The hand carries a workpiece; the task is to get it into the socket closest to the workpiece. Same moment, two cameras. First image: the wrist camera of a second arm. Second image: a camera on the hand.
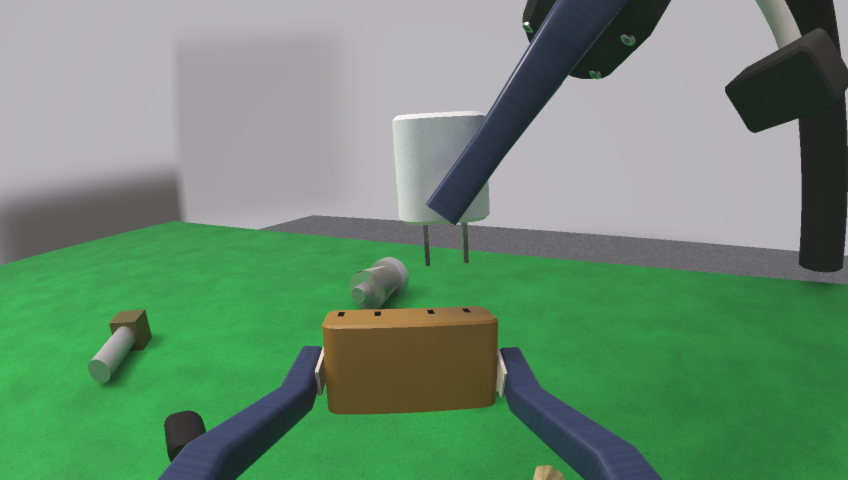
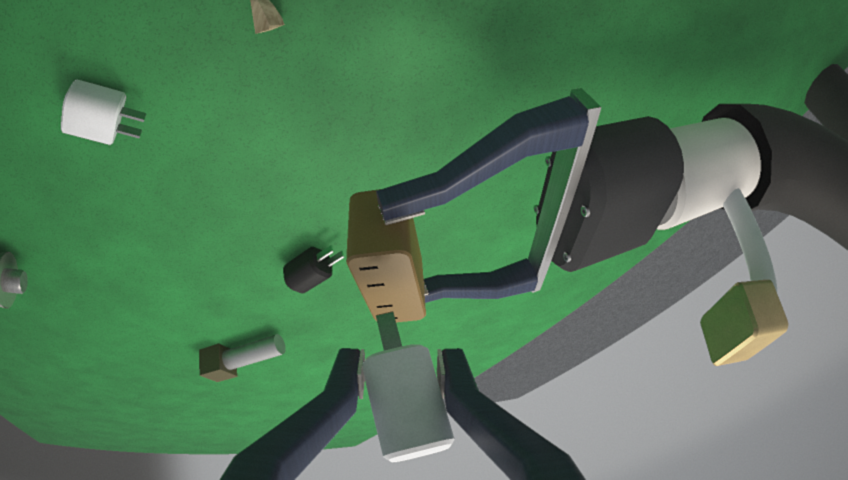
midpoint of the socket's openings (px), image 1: (448, 311)
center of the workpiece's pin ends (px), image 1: (446, 262)
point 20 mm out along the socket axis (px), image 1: (448, 254)
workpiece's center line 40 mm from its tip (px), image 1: (439, 141)
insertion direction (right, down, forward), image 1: [0.01, 1.00, 0.05]
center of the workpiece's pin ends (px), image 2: (385, 320)
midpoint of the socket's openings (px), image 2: (372, 277)
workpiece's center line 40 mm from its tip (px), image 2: (413, 428)
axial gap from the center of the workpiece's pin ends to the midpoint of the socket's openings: 17.8 mm
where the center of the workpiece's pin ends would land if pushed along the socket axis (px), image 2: (385, 277)
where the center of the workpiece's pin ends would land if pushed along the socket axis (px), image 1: (446, 314)
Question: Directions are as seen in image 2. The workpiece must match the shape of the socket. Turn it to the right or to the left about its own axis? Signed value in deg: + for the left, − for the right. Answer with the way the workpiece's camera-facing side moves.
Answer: +5.9
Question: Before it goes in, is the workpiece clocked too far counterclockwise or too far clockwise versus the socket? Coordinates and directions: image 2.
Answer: clockwise
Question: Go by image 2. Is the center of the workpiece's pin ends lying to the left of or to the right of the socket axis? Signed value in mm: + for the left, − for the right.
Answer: -4.8
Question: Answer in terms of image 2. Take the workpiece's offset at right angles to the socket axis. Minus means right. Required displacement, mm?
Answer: 4.8 mm
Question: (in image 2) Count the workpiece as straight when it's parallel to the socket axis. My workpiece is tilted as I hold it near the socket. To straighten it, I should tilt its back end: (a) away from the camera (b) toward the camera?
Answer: b
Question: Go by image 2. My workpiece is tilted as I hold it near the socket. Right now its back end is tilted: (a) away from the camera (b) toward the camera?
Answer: a
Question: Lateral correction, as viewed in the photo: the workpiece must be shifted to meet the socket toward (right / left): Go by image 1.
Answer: Right
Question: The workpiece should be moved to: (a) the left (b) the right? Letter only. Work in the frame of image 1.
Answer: b
